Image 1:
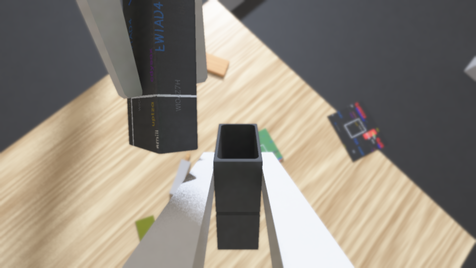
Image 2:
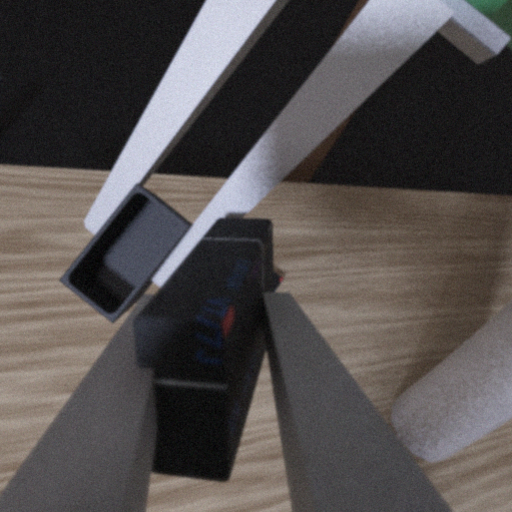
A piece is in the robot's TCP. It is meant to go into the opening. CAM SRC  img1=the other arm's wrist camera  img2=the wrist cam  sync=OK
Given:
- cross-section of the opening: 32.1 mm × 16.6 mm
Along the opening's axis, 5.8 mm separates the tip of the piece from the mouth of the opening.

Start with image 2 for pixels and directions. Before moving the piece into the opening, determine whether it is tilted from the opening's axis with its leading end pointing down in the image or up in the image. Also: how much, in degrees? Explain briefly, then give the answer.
Leading end at (245,273)
50 mm back along its center line: (198,370)
If it were straight, that would be at (260,294)
The difference has a component of 79.7 px down in the image
At about 5.58 px/mm, that's 79.7 / 5.58 = 14.3 mm
Its rear end leans asin(14.3 / 50) = 17° that way, so its leading end points up in the image
So: up, 17°
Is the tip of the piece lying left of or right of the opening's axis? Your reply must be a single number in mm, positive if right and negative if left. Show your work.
Leading end at (245,273), opening at (124,253)
Gap along the axis ≈ 5.8 mm
Pushed straight in, it lands at (244,271)
Its miss has a component of 119.8 px right
Scale that way ≈ 3.62 px/mm
Offset = 119.8 / 3.62 = 33.1 mm
So: +33.1
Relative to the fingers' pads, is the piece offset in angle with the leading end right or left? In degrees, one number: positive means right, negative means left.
+13
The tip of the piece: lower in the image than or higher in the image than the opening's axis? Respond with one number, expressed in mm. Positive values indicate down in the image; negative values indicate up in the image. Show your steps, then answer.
Leading end at (245,273), opening at (124,253)
Gap along the axis ≈ 5.8 mm
Pushed straight in, it lands at (244,271)
Its miss has a component of 18.3 px down in the image
Scale that way ≈ 3.62 px/mm
Offset = 18.3 / 3.62 = 5.1 mm
So: +5.1
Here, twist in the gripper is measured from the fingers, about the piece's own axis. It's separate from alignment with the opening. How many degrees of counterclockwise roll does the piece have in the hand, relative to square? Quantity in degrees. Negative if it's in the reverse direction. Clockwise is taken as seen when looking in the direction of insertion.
+2
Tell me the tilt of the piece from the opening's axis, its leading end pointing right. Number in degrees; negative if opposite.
+13
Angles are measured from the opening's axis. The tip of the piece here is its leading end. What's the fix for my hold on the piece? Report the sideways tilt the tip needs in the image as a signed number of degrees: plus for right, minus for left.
-13°
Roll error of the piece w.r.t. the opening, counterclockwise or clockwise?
counterclockwise
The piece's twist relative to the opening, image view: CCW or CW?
CCW
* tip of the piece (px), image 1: (161,147)
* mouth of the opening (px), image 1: (238,139)
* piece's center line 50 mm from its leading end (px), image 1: (156,9)
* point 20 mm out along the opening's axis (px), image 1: (238,96)
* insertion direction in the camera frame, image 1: [0.00, 0.89, 0.45]
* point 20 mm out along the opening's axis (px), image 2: (110,256)
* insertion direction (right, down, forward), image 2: [0.00, -0.02, 1.00]
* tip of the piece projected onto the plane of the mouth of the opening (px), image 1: (163,160)
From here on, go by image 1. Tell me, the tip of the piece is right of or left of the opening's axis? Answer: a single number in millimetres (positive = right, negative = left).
-31.1
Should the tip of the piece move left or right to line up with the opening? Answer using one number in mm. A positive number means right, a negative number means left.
+31.1
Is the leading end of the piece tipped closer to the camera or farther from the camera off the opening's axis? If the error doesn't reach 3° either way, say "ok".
closer
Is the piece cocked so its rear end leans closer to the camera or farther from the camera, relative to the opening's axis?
farther
